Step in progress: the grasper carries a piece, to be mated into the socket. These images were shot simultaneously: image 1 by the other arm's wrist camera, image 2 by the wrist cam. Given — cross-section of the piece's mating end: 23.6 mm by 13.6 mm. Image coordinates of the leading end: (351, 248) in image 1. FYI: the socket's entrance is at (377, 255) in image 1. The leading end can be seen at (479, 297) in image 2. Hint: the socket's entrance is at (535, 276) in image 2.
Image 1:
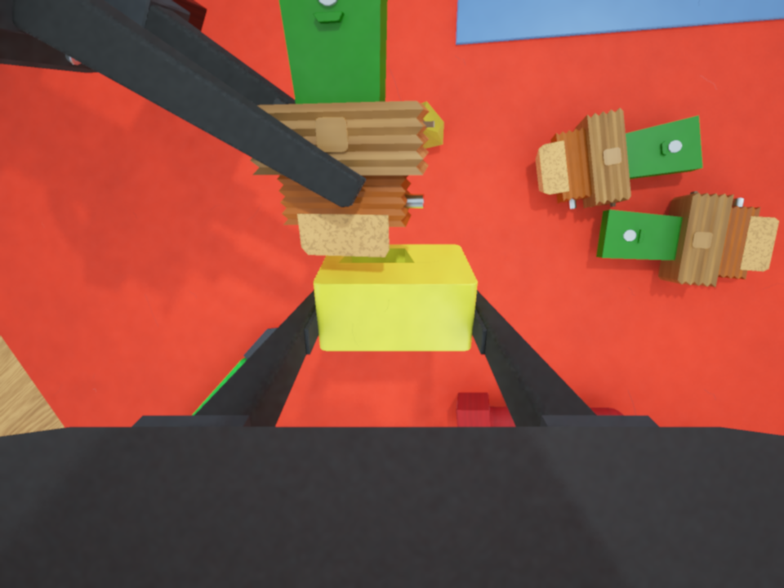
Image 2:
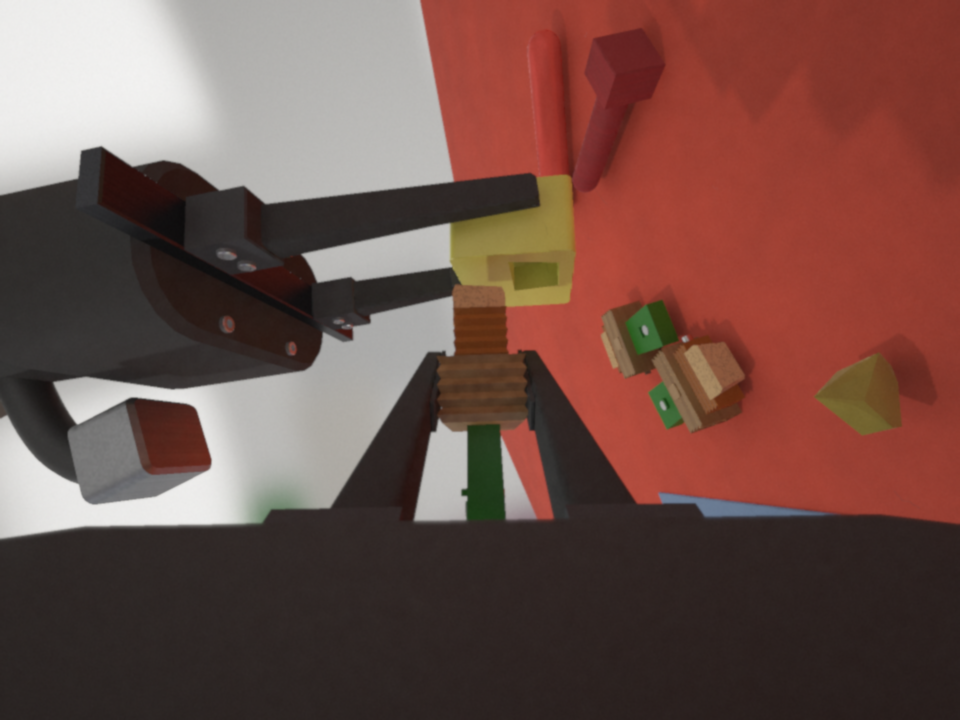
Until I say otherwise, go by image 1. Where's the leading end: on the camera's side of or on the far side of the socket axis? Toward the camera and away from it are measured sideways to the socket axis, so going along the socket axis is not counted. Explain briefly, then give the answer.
Image 1: leading end at (351, 248), socket at (377, 255)
Image 2: leading end at (479, 297), socket at (535, 276)
Let g be the gap along the axis, d the offset away from image 1's camera, and s the offset to the right in image 1
s ≈ -7.7 mm
In image 1 it looks 1.9 mm out along the axis: 0.94 g + 0.35 d + 0.01 s = 1.9
In image 2 it looks -16.0 mm across the axis (right is positive): 0.99 d + 0.1 s = -16.0
Solving: g = 7.8 mm, d = -15.4 mm
Answer: Camera's side
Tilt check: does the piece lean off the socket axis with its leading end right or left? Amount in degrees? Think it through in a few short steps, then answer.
Leading end at (351, 248)
50 mm back along its center line: (337, 37)
If it were straight, that would be at (340, 36)
The difference has a component of 3.7 px left
At about 4.49 px/mm, that's 3.7 / 4.49 = 0.8 mm
Its back end leans asin(0.8 / 50) = 1° that way, so its leading end points right
Answer: Right, 1°
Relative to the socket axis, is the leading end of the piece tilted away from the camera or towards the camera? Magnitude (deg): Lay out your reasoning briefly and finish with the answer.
If it were straight, the piece would be seen about 71° from end-on
It's seen about 72° from end-on
Its back end leans 72 - 71 = 1° away from the camera, so its leading end points towards the camera
Answer: Towards, 1°
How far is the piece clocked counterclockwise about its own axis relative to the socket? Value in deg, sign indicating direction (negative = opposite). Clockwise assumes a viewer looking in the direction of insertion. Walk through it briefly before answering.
Across its leading end, its midline runs from (316, 247) to (387, 249)
Matched to the socket, that would run from (315, 249) to (388, 248)
So it's rolled about 8° clockwise
Answer: -8
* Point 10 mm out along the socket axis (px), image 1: (376, 225)
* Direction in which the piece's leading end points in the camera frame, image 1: [0.02, 0.92, 0.40]
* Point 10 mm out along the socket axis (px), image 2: (536, 308)
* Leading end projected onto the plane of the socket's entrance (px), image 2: (478, 271)
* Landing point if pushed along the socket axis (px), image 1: (353, 274)
